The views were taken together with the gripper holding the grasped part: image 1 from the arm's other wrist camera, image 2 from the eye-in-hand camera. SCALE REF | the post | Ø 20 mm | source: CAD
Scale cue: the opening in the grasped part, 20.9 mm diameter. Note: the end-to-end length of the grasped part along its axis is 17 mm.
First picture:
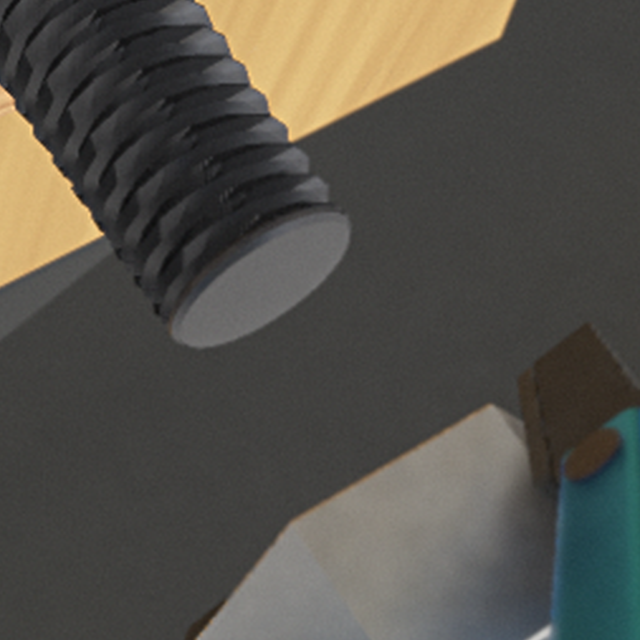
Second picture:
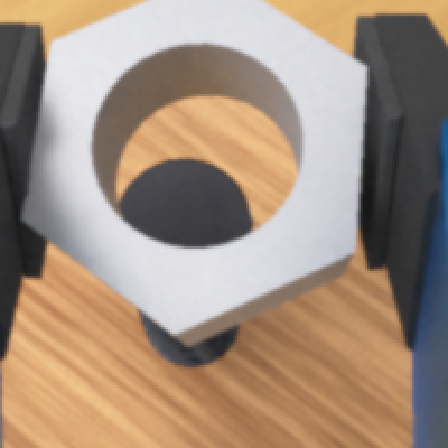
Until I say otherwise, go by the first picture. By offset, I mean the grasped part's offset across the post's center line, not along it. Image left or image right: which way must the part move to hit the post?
Image right
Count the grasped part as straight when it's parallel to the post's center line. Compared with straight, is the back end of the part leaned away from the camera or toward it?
Toward the camera
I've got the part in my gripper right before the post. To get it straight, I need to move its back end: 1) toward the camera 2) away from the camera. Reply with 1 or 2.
2
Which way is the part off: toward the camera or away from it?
Toward the camera, 1.4 mm.
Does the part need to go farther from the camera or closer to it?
Farther from the camera, by 1.4 mm.
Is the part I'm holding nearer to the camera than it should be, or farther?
It's nearer than it should be.
